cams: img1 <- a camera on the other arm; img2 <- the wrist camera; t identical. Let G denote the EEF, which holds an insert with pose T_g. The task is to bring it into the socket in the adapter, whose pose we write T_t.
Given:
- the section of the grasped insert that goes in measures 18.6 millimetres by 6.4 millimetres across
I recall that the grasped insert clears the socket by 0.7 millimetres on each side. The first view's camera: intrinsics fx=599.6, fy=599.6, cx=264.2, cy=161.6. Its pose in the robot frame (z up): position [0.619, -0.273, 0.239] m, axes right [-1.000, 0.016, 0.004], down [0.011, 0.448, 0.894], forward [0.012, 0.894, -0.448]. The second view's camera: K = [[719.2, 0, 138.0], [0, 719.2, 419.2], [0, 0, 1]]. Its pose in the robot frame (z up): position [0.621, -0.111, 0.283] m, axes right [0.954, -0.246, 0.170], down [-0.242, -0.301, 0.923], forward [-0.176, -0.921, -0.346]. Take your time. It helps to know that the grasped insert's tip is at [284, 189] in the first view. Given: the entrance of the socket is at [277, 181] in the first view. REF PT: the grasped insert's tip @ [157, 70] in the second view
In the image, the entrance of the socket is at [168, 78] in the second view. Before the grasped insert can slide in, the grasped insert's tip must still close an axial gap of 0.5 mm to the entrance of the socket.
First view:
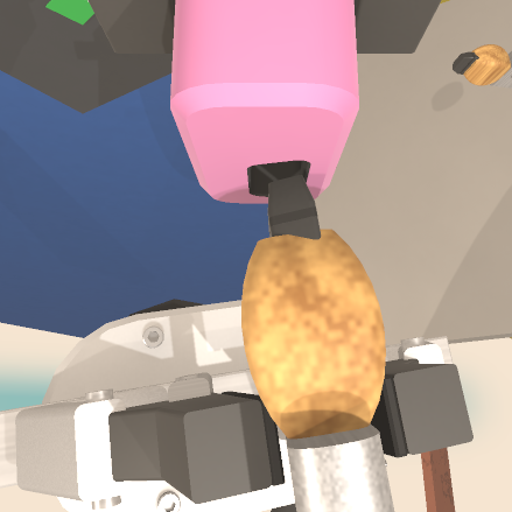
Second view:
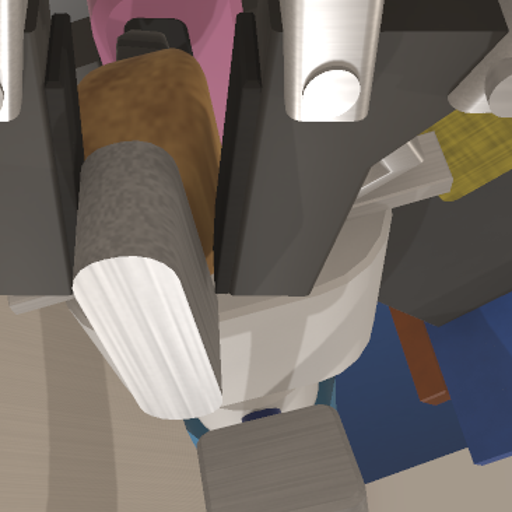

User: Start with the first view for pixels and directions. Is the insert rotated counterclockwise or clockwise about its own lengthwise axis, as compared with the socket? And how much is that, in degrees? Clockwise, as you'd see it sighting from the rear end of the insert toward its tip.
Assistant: Counterclockwise, 1 degree

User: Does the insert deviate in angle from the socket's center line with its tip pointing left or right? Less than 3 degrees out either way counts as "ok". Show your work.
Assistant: Tip at [284, 189]
30 mm back along its center line: [321, 403]
If it were straight, that would be at [287, 406]
The difference has a component of 34.1 px right
At about 7.48 px/mm, that's 34.1 / 7.48 = 4.6 mm
Its rear end leans asin(4.6 / 30) = 9° that way, so its tip points left
=> Left

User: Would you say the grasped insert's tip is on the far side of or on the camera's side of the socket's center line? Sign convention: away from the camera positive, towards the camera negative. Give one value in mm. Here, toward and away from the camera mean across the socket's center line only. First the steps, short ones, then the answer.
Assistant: The first view: tip at [284, 189], socket at [277, 181]
The second view: tip at [157, 70], socket at [168, 78]
Let g be the gap along the axis, d the offset away from the first view's camera, and s the offset to the right in the first view
s ≈ 1.1 mm
In the first view it looks 1.1 mm out along the axis: 0.96 g + 0.27 d = 1.1
In the second view it looks -1.5 mm out along the axis: 0.59 g - 0.8 d + 0.03 s = -1.5
Solving: g = 0.5 mm, d = 2.3 mm
=> 2.3

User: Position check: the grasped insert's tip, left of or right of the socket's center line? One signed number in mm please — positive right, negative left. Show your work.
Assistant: Tip at [284, 189], socket at [277, 181]
Gap along the axis ≈ 0.5 mm
Pushed straight in, it lands at [284, 185]
Its miss has a component of 7.6 px right
Scale that way ≈ 6.79 px/mm
Offset = 7.6 / 6.79 = 1.1 mm
=> 1.1

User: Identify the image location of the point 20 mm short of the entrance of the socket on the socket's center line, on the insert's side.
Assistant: [278, 324]

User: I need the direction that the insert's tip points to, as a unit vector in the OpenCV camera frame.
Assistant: [-0.15, -0.94, 0.29]

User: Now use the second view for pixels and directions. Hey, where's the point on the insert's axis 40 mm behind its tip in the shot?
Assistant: [156, 296]

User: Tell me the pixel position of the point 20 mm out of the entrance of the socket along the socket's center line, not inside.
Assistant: [191, 174]

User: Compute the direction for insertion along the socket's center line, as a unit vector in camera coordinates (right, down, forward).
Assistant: [-0.14, -0.86, 0.49]

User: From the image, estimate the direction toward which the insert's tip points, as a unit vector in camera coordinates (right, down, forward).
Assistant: [0.01, -0.89, 0.46]

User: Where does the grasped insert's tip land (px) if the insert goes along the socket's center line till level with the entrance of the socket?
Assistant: [156, 67]

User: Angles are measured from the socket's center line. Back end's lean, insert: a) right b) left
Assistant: b

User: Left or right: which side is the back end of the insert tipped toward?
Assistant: Left
